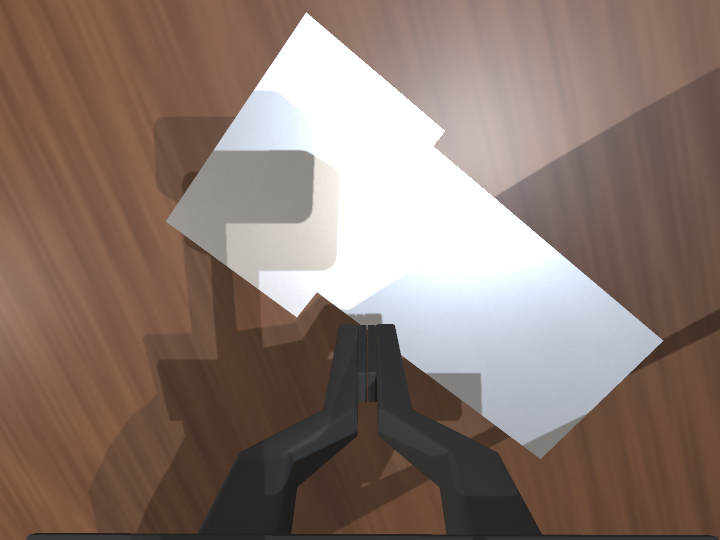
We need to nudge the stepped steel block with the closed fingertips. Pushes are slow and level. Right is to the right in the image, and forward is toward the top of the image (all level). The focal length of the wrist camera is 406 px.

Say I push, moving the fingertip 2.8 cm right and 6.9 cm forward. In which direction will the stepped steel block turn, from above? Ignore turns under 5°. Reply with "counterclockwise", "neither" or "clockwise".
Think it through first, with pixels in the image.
The push goes from [367, 338] to [486, 66].
In the image, it goes mostly up.
The center of mass is at [402, 245]. Projected to the push's height, it's at [406, 253].
The push's line passes through the center of mass.
Pushing up, through the center of mass, slides it with almost no turn.
Answer: neither
